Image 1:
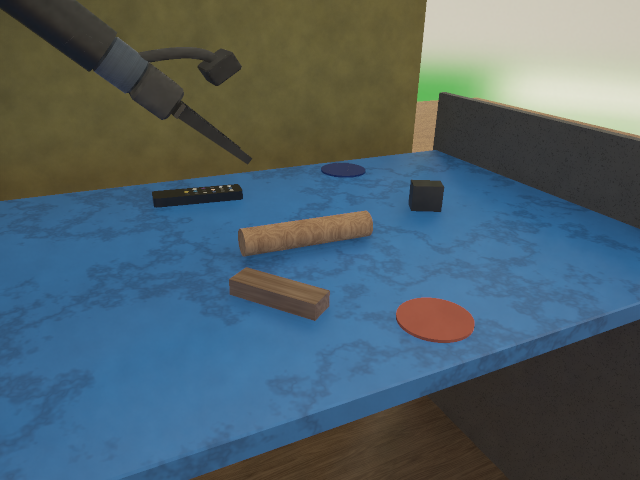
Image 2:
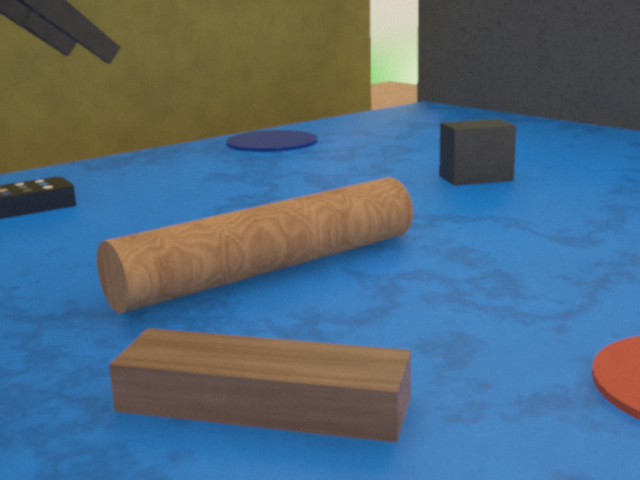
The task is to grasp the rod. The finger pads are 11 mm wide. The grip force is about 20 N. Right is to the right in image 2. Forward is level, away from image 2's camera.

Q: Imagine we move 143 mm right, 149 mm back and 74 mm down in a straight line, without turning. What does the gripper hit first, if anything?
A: Nothing
